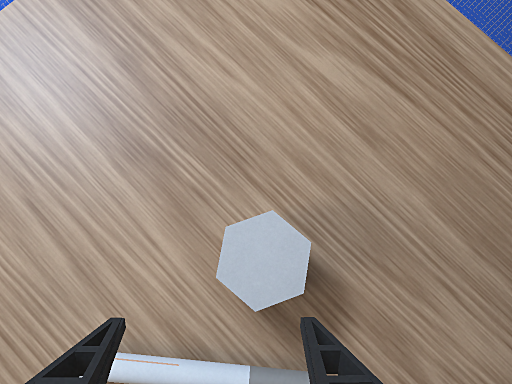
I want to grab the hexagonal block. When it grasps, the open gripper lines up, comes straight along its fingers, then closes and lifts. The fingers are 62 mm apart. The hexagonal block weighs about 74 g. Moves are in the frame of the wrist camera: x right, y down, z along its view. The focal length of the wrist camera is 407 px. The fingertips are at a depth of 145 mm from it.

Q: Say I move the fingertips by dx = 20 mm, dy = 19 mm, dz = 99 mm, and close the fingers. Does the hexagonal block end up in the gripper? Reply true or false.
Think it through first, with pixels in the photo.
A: Open fingertips: [212, 300] and [315, 300]
Their height above the table: 13 mm
Way in: clear.
The fingers overlap it by 9 mm from their tips.
They meet a corner or a slope.
That's too steep for friction to hold.
Answer: false
